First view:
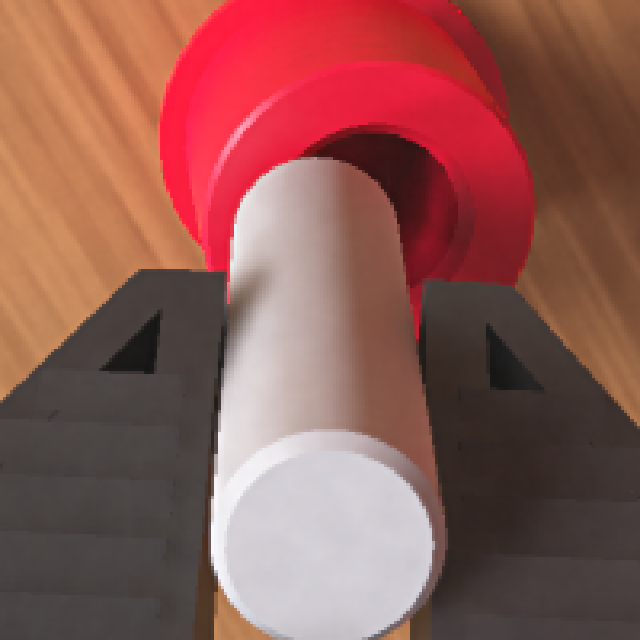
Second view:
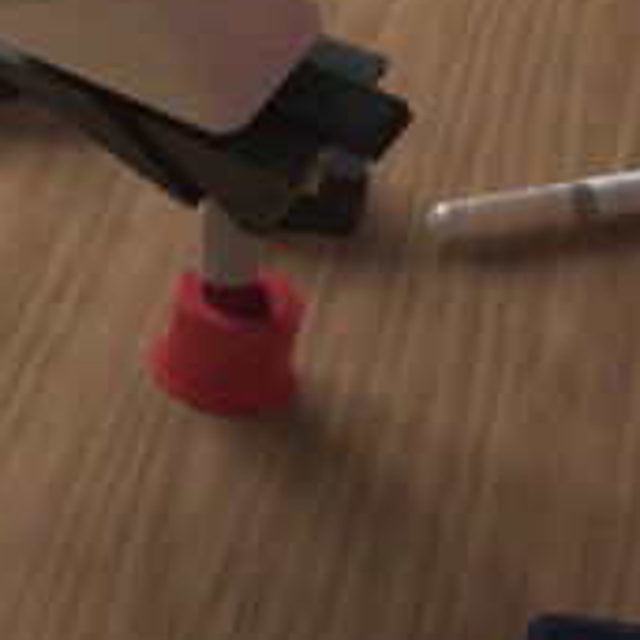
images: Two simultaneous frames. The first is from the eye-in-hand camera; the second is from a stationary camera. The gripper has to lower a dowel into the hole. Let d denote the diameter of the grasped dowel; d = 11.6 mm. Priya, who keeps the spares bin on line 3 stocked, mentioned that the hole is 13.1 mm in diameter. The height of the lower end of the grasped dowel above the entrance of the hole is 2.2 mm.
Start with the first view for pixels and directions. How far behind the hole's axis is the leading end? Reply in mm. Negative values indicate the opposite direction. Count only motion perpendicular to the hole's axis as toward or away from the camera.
-1.9

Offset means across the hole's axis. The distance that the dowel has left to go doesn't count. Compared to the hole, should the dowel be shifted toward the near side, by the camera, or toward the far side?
Toward the far side, 1.9 mm.

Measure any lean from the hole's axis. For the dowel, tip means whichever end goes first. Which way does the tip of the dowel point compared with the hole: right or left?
Right

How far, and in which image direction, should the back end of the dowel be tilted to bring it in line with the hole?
6° to the right

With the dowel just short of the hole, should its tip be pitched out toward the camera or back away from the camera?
Out toward the camera

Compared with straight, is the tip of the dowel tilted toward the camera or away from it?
The tip is tilted 5° away from the camera.
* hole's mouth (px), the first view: (371, 223)
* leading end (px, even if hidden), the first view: (315, 233)
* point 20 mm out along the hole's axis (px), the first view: (424, 355)
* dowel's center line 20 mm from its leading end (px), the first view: (320, 353)
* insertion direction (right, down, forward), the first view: [-0.13, -0.21, 0.97]
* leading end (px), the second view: (227, 276)
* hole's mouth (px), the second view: (240, 297)
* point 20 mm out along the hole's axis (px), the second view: (259, 212)
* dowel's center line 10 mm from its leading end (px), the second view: (233, 230)
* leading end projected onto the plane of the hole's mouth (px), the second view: (224, 285)
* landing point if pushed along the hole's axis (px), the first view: (311, 220)

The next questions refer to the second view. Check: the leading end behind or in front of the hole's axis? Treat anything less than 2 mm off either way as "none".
behind
